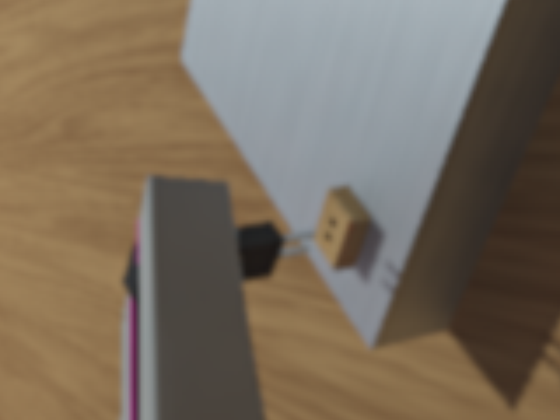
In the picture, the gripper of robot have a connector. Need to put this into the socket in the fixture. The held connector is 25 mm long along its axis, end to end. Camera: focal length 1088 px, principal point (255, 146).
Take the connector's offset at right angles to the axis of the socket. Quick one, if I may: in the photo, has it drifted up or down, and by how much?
Down, 0.9 mm
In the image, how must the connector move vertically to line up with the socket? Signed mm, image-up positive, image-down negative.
+0.9 mm
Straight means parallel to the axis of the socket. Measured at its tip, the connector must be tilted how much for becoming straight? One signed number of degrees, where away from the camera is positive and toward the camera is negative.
-8°
